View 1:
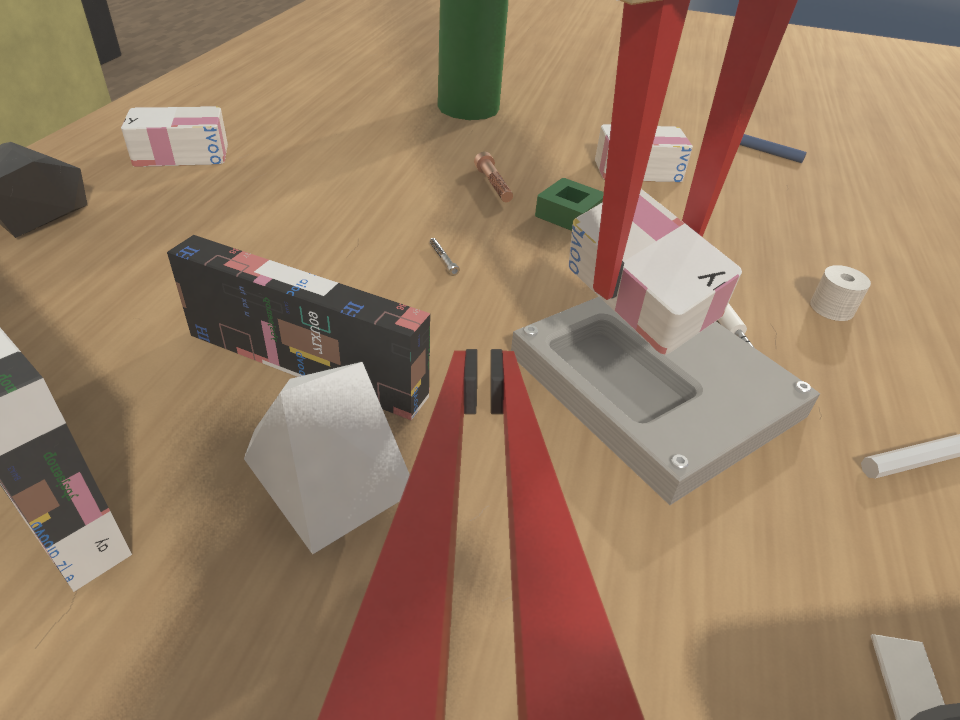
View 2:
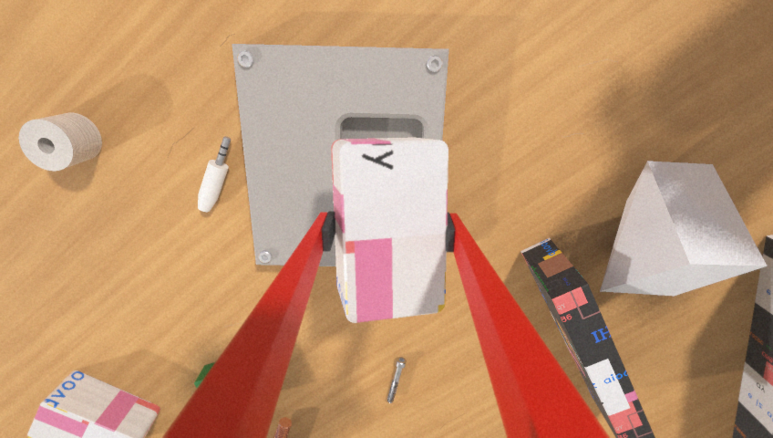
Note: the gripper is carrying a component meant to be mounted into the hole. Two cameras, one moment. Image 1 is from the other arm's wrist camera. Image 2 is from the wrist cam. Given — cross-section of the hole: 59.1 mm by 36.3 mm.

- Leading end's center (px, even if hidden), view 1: x=643, y=289
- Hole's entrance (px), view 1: x=621, y=363
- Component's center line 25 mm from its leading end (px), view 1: x=654, y=244
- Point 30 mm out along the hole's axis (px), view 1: x=636, y=307
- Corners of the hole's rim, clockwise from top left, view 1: x=545, y=339, x=605, y=313, x=703, y=389, x=641, y=423
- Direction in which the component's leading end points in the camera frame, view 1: [0.04, 0.54, 0.84]
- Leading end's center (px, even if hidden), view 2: x=379, y=216
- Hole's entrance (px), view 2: x=380, y=185
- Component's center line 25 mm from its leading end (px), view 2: x=396, y=234
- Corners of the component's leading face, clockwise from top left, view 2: x=332, y=141, x=421, y=139, x=420, y=283, x=338, y=291
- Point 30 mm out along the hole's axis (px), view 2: x=379, y=209
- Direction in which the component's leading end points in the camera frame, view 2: [-0.23, -0.22, 0.95]
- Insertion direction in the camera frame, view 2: [0.01, -0.38, 0.93]
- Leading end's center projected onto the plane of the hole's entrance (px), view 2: x=381, y=183
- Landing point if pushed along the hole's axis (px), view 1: x=623, y=365
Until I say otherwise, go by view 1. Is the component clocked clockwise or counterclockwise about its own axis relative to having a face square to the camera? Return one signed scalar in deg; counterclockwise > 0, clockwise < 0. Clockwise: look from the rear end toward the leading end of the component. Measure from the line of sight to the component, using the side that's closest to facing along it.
-35.7
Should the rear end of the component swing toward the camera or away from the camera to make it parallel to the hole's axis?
Away
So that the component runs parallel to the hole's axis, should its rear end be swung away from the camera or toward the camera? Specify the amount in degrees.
Away, 16.4°
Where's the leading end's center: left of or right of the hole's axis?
Right
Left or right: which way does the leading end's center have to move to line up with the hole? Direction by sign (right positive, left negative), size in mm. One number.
-0.6
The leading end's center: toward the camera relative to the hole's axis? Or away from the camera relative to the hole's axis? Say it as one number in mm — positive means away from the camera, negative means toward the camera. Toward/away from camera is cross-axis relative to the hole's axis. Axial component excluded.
-0.7
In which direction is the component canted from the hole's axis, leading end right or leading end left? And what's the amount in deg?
Right, 0.4°
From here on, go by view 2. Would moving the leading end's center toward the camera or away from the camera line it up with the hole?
Away
